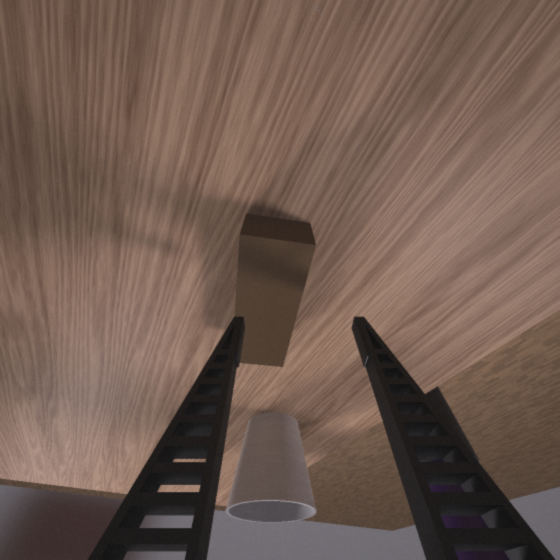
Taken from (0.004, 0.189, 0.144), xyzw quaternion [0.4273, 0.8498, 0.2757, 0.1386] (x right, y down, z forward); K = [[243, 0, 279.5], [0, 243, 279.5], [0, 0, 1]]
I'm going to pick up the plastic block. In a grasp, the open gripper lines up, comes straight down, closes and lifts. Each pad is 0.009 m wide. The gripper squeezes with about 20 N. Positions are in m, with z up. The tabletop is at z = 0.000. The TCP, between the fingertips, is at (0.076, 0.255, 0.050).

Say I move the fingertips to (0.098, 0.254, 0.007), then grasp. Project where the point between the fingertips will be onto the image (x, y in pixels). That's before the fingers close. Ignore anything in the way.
(274, 296)

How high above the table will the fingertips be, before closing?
0.007 m

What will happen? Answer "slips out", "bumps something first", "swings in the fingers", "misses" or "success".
success

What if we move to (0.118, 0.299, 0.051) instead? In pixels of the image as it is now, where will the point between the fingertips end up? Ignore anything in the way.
(309, 384)

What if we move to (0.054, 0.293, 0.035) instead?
(368, 309)
